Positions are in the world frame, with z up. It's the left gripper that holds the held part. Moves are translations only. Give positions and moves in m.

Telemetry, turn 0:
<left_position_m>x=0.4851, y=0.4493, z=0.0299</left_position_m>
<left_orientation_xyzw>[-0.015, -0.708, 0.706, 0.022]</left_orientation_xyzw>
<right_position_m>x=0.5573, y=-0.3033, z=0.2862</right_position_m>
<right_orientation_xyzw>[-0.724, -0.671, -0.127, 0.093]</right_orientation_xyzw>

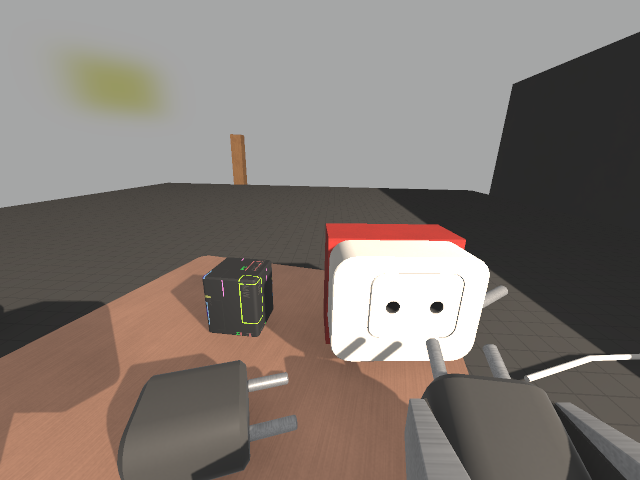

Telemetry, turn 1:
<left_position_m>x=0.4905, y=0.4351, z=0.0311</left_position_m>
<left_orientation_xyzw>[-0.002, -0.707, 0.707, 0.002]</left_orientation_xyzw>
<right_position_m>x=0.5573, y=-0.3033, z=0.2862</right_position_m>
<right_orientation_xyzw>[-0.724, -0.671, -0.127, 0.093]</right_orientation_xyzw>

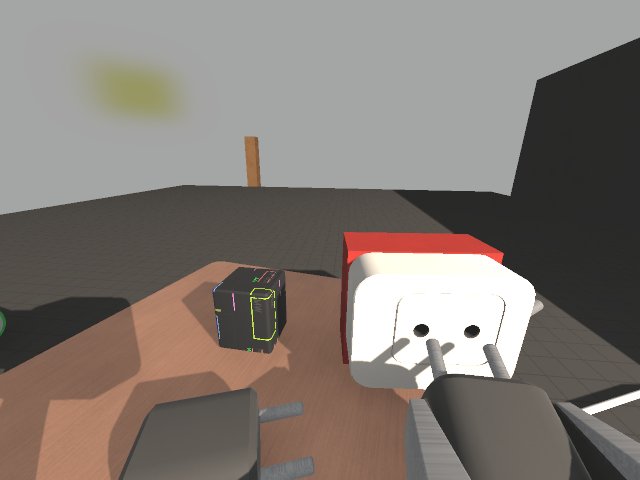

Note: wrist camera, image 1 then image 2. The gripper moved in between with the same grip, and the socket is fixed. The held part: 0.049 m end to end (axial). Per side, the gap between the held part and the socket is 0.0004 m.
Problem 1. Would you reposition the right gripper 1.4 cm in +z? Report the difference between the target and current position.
x=0.0000, y=0.0000, z=0.0140
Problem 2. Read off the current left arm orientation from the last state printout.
[-0.002, -0.707, 0.707, 0.002]
